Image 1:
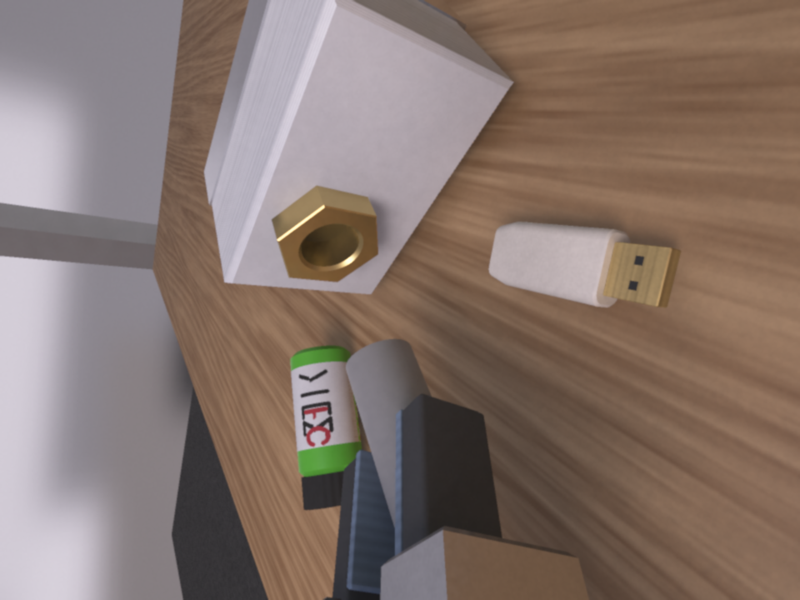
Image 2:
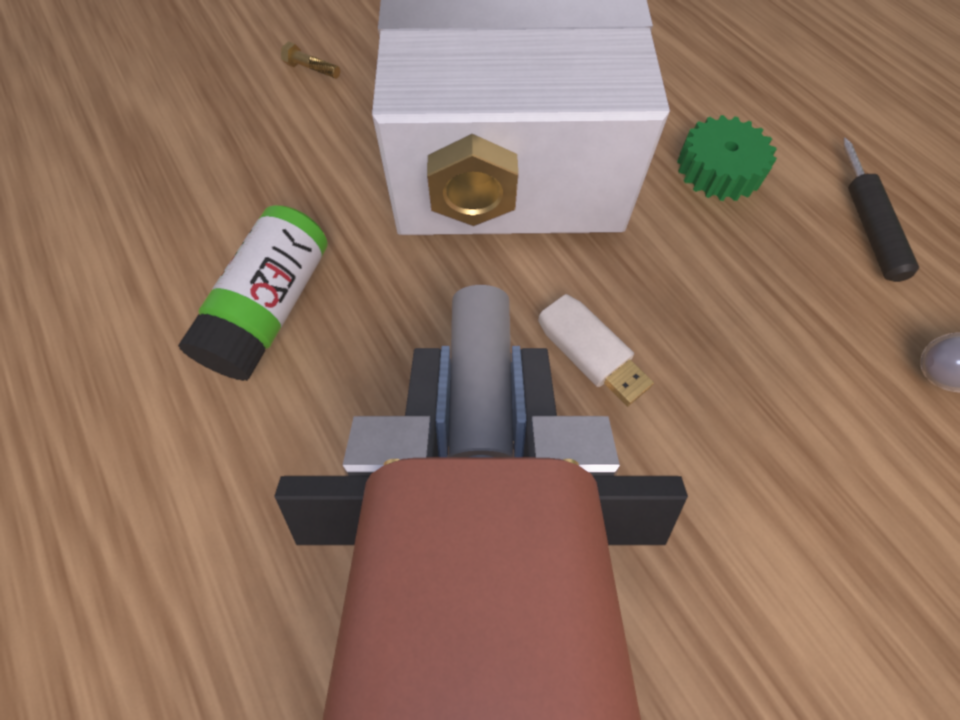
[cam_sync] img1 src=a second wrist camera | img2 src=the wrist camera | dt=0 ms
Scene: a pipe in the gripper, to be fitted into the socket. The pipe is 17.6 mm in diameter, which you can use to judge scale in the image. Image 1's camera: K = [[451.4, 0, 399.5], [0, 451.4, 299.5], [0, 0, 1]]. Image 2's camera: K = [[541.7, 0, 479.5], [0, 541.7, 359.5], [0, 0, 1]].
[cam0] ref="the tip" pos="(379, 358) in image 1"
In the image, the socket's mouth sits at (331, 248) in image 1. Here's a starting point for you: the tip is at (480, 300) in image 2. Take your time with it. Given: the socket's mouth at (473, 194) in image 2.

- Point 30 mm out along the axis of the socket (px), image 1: (359, 325)
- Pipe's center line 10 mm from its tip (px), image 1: (391, 393)
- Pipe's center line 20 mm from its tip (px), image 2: (480, 359)
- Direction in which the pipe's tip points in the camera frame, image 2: [0.00, -0.90, 0.43]
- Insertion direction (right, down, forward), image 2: [-0.02, -0.90, 0.43]
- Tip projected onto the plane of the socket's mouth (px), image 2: (478, 196)
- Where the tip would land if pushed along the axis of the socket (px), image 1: (336, 244)

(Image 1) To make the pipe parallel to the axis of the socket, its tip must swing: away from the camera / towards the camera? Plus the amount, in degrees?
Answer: 1° away

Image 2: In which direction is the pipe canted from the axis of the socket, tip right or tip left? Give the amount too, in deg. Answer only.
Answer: 1° right
